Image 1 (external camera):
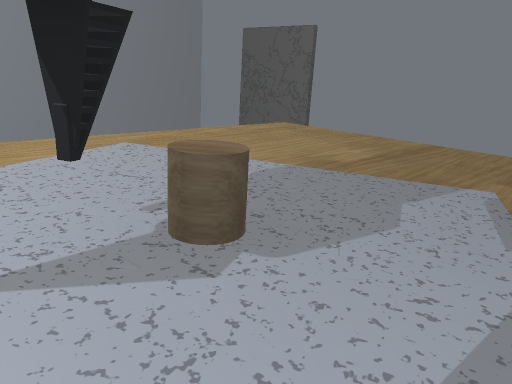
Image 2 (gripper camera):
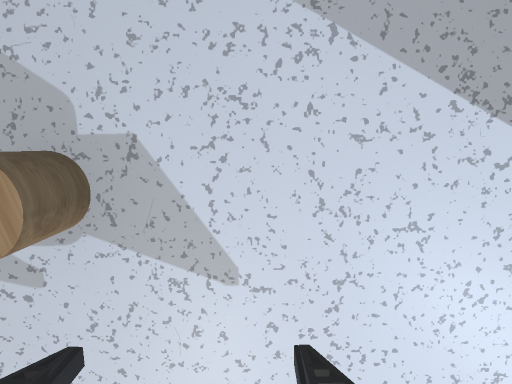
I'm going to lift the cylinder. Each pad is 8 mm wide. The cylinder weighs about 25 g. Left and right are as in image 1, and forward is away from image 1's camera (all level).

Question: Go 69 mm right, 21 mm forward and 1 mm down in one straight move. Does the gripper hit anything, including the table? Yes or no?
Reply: Yes
